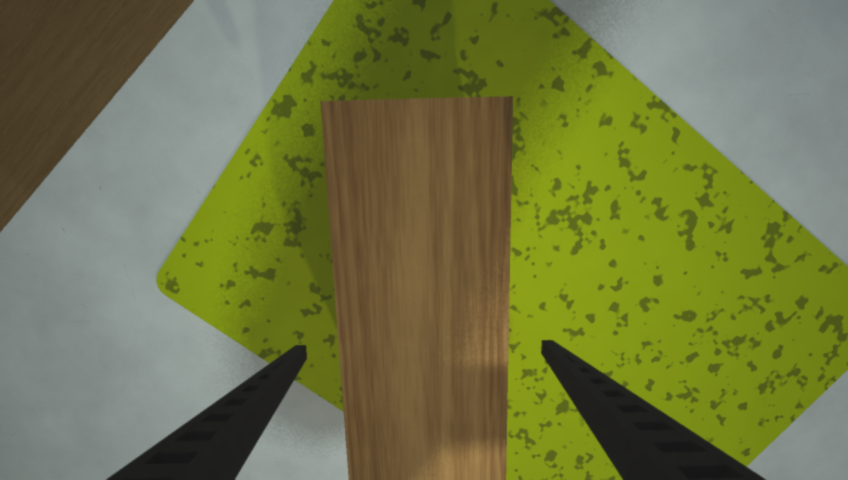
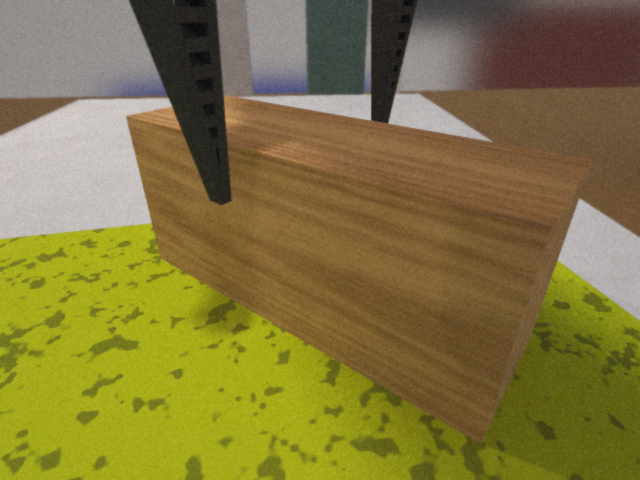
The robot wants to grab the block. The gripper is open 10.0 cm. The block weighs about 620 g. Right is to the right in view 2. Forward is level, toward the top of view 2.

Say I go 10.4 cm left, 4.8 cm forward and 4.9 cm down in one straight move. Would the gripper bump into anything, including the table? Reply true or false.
true
